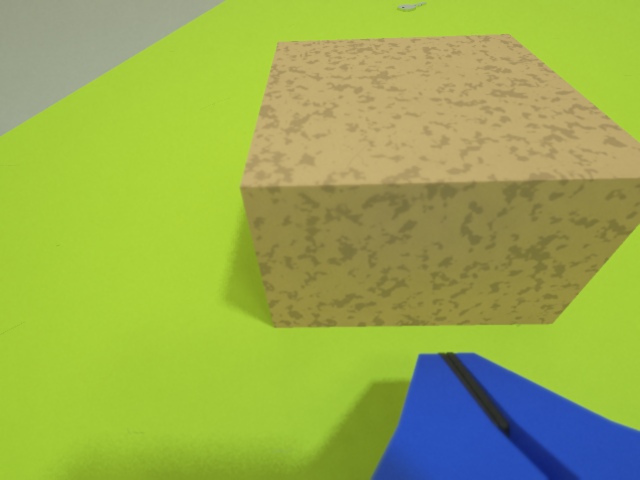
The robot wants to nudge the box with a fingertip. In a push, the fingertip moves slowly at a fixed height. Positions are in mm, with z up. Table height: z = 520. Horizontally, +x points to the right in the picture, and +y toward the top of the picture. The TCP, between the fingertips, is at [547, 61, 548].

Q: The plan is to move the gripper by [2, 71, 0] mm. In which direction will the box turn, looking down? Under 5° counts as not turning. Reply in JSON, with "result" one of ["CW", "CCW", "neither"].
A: {"result": "neither"}
